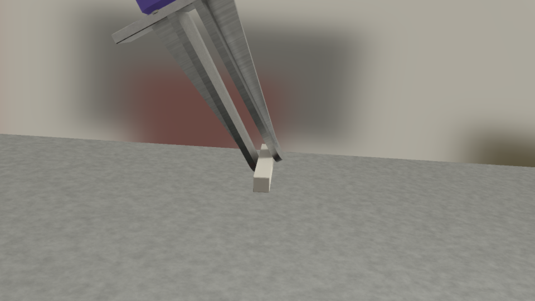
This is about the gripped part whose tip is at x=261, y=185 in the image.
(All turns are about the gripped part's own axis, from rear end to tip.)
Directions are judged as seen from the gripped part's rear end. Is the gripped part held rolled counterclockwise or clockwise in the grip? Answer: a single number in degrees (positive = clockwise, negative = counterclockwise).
-28
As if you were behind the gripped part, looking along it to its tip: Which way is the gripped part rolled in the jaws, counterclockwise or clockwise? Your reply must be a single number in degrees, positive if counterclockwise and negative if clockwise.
28
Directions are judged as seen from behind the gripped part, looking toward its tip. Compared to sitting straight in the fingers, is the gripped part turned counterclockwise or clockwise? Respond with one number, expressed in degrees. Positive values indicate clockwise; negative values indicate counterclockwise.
-28
